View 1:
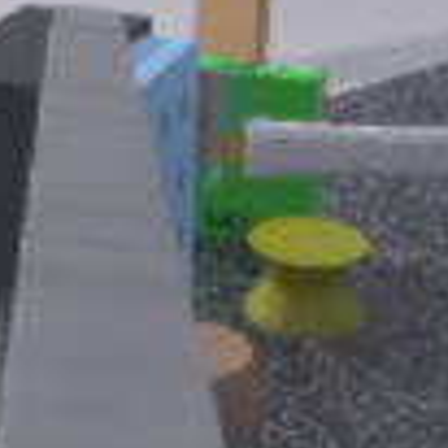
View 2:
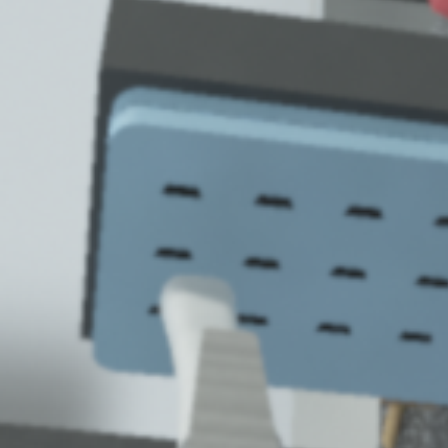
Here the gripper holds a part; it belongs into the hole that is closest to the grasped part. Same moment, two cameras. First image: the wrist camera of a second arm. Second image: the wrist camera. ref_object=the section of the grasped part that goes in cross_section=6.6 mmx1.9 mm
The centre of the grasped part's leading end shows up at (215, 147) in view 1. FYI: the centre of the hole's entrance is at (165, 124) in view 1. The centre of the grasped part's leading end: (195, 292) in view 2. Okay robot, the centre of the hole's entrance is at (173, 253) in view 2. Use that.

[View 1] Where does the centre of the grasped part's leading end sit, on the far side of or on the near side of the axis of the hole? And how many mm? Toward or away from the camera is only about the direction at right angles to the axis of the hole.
far side, 1.6 mm

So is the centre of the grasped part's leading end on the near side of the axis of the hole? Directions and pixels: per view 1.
no

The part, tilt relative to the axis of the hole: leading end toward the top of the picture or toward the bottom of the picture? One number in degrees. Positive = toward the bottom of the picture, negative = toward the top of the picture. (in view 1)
6

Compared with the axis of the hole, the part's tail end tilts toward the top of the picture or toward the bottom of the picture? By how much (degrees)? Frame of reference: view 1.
up, 6°

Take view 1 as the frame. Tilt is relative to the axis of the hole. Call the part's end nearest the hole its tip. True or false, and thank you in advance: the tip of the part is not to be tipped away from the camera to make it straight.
False

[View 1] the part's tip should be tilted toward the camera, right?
no

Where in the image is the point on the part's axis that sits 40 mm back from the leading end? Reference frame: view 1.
(405, 151)

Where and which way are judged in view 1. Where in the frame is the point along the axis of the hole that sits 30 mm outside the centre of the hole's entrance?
(306, 141)

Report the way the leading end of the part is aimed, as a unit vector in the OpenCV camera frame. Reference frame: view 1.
[-1.00, -0.02, -0.02]

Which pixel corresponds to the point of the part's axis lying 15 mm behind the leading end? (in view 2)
(200, 319)

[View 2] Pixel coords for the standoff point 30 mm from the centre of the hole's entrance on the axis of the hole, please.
(168, 364)

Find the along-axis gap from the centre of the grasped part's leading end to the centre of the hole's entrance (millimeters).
11.0 mm

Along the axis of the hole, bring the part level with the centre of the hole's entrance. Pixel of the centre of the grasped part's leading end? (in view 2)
(196, 254)

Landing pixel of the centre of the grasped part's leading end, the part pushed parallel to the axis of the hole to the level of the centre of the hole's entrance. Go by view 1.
(165, 141)
